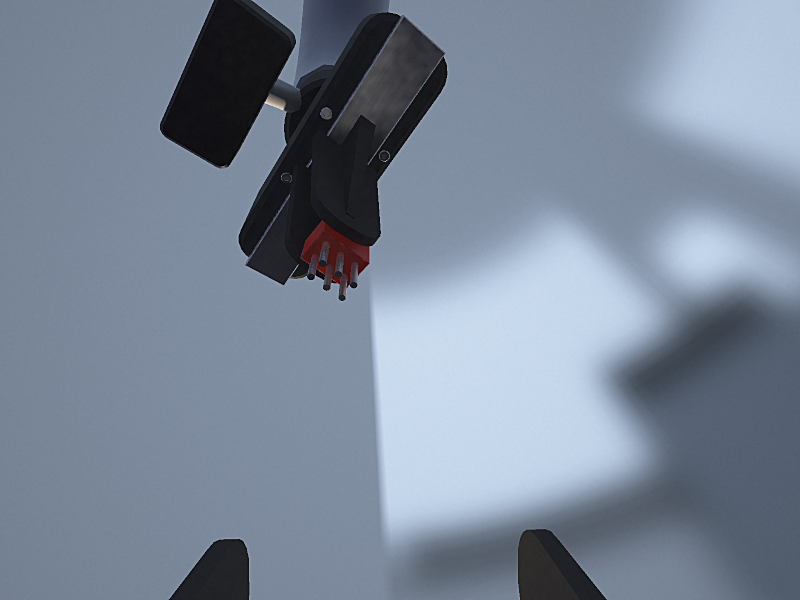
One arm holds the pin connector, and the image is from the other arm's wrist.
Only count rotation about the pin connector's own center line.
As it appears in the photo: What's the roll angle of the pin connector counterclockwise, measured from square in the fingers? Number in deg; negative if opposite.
-4
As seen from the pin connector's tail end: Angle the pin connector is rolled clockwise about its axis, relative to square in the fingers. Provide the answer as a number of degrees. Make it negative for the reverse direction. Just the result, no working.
-4
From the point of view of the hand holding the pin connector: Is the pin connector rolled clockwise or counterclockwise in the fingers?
Counterclockwise
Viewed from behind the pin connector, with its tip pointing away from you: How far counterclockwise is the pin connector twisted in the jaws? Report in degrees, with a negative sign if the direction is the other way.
+4
